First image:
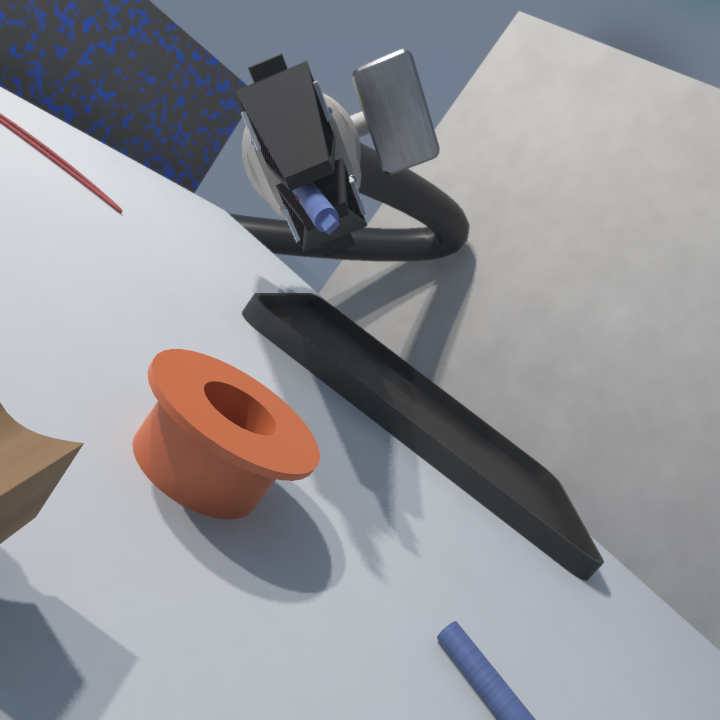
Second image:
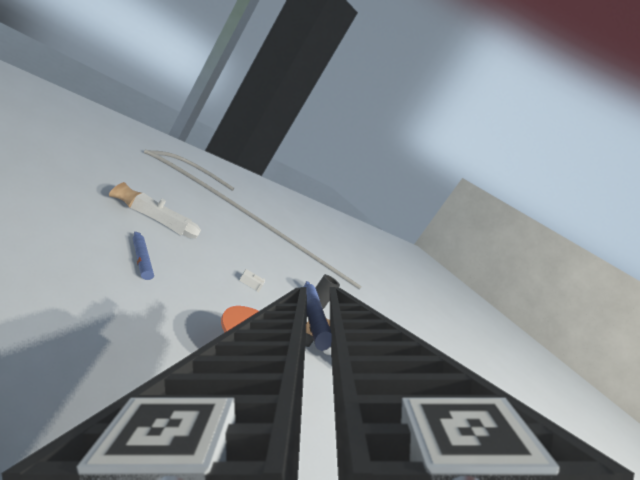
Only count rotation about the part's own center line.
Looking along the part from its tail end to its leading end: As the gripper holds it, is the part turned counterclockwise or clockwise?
clockwise
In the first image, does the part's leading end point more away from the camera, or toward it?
toward
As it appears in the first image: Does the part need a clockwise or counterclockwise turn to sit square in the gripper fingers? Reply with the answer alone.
clockwise
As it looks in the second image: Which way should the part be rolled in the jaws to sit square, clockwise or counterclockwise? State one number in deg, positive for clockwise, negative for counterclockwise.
-23
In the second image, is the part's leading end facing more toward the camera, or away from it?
away
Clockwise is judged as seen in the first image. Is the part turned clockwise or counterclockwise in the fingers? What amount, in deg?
counterclockwise, 23°
